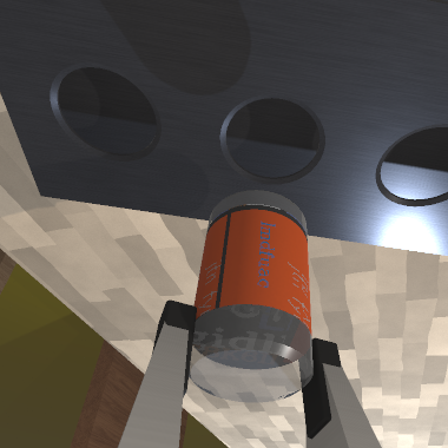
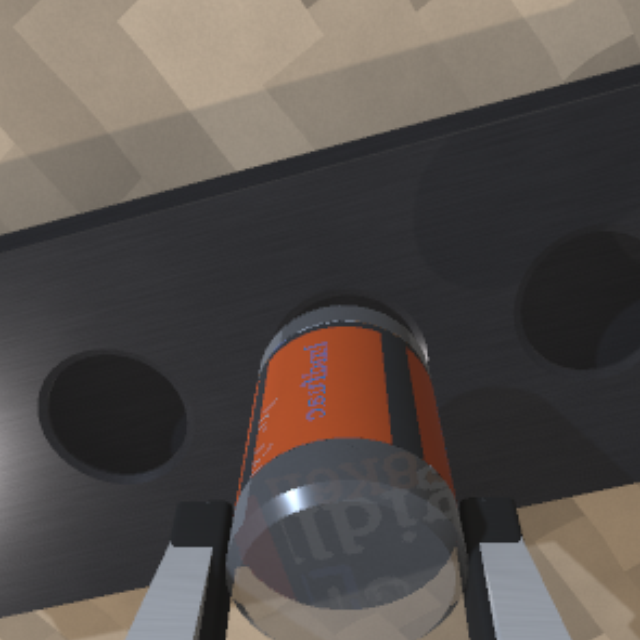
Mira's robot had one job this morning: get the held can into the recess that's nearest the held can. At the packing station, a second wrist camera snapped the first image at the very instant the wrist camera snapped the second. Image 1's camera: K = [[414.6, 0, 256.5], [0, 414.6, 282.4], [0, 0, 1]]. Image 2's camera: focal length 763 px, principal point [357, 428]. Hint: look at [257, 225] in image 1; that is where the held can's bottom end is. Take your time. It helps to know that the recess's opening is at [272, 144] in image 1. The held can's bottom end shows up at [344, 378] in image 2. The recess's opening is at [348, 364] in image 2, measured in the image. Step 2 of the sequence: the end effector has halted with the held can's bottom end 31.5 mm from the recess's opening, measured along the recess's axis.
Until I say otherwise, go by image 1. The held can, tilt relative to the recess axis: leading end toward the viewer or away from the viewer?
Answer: Away
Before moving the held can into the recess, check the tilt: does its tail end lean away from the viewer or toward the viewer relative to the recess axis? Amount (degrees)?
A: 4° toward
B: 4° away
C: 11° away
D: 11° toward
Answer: A
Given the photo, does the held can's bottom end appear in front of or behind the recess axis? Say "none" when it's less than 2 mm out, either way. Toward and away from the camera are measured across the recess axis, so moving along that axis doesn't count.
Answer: Behind
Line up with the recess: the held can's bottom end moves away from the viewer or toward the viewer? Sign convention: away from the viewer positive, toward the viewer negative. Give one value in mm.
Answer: -10.8
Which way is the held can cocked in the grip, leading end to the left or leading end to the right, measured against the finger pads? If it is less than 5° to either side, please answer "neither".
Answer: neither
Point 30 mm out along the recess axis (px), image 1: [267, 200]
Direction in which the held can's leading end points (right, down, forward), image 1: [0.04, -0.77, 0.63]
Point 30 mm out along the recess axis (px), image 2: [349, 423]
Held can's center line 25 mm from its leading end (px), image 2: [345, 449]
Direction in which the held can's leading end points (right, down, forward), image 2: [-0.02, -0.55, 0.84]
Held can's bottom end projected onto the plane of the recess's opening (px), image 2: [343, 322]
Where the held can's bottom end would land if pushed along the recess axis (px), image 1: [263, 166]
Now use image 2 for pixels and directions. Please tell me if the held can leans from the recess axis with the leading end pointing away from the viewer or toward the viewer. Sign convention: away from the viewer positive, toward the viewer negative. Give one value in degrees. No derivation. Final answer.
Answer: -4
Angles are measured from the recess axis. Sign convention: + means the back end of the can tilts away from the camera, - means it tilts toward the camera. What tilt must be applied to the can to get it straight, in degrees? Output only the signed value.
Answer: -4
